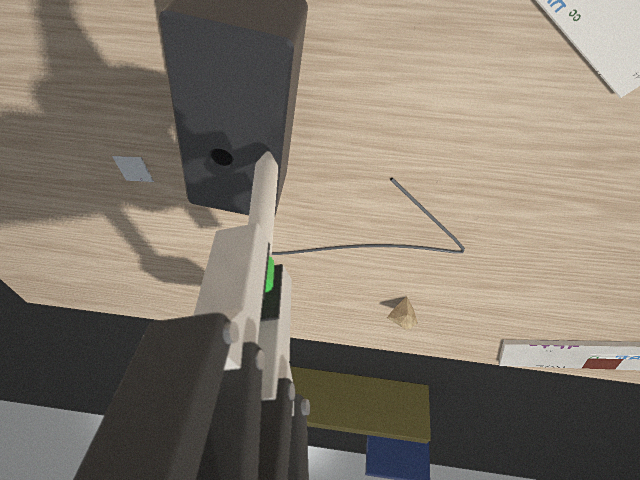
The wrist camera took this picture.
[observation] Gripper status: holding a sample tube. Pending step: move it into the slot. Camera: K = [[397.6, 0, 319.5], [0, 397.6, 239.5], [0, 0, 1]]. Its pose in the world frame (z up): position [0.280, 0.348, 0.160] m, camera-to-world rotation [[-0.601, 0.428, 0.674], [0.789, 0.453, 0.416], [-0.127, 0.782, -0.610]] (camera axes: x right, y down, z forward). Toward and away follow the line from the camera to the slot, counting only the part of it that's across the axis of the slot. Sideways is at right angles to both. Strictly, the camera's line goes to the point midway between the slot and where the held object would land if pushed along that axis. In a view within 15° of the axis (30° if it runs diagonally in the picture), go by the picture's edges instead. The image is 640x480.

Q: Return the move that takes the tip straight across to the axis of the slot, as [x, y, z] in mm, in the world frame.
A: [20.0, -12.7, 0.0]
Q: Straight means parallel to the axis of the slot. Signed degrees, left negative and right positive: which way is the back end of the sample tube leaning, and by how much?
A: +8°
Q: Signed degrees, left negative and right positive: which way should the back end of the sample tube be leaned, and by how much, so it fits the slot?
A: -8°
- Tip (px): [268, 153]
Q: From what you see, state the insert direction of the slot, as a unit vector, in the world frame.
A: [0.00, 0.00, -1.00]
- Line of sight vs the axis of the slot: 45 degrees
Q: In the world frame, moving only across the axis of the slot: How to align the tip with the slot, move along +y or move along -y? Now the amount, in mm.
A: -y, 12.7 mm
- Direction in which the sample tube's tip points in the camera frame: [-0.01, -0.80, 0.59]
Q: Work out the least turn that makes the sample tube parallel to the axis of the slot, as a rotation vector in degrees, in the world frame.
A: [7, 4, 0]
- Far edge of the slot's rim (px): [219, 166]
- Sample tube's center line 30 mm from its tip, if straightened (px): [250, 207]
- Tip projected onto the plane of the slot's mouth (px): [269, 147]
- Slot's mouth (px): [221, 158]
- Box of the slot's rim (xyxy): [210, 150, 232, 167]
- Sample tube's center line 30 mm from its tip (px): [262, 209]
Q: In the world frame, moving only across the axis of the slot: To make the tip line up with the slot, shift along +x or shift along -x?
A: +x
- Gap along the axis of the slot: 3.5 mm
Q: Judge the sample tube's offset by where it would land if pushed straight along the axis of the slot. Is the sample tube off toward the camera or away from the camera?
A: toward the camera
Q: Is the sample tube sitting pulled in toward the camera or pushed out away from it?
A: Pulled in toward the camera, 16.5 mm.
